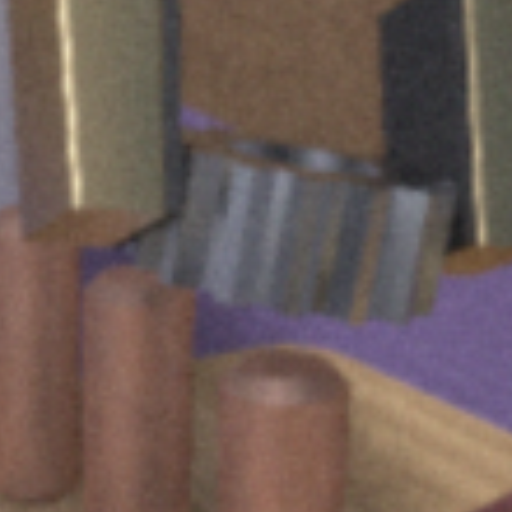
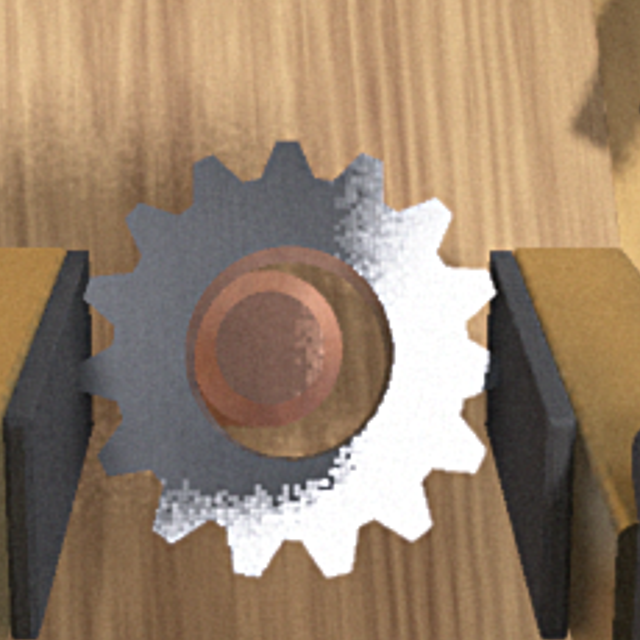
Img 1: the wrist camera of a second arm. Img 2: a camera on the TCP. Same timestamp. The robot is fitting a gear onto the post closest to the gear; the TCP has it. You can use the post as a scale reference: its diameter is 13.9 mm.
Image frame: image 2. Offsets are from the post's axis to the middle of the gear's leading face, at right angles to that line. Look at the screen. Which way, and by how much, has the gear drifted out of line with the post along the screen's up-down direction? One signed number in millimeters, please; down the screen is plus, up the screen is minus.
+1.3 mm
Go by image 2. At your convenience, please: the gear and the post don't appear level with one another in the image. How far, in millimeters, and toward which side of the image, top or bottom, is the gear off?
Toward the bottom, 1.3 mm
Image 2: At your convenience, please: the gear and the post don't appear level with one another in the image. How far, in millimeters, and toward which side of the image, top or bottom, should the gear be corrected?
Toward the top, 1.3 mm
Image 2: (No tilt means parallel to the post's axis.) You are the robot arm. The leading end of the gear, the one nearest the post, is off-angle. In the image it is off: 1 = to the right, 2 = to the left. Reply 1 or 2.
1
